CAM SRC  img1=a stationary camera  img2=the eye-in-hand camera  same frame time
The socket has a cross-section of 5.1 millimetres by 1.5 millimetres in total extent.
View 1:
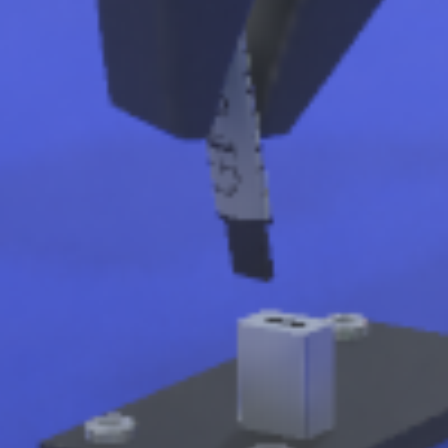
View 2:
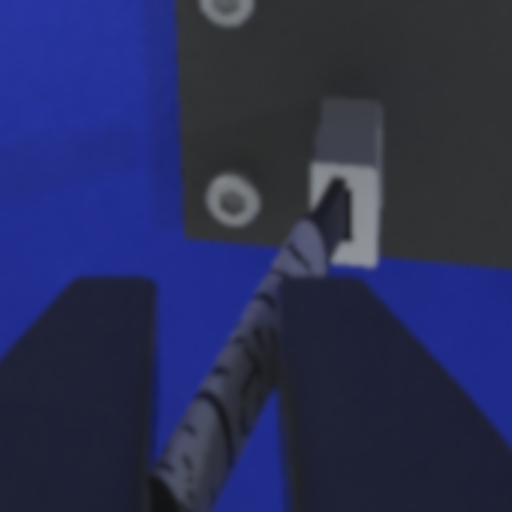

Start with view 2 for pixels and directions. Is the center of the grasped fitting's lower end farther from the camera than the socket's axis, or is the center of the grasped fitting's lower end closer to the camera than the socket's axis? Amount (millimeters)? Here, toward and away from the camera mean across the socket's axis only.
closer, 4 mm

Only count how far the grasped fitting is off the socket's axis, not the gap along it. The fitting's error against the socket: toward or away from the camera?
Toward

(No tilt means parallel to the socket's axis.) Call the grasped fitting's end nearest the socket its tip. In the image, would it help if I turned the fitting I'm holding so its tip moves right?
No

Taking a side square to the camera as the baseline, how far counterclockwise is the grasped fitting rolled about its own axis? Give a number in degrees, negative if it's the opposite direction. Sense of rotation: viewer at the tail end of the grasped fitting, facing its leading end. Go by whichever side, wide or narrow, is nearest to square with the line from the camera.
+24

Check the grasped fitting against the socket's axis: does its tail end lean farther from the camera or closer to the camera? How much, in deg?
farther, 4°

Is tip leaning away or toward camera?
toward
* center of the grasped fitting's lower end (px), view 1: x=253, y=275
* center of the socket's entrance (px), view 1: x=284, y=322
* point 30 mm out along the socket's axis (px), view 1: x=279, y=52
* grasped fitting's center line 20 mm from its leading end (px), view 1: x=228, y=112
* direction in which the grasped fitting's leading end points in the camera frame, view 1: [0.05, 0.90, 0.43]
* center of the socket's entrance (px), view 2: x=344, y=214
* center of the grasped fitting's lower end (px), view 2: x=339, y=202
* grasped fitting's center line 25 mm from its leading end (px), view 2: x=209, y=442
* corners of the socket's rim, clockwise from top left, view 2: x=334, y=186, x=352, y=187, x=353, y=243, x=335, y=241
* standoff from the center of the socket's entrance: 5 mm
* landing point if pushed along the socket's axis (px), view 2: x=343, y=171
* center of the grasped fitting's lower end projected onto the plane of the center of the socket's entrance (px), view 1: x=254, y=316
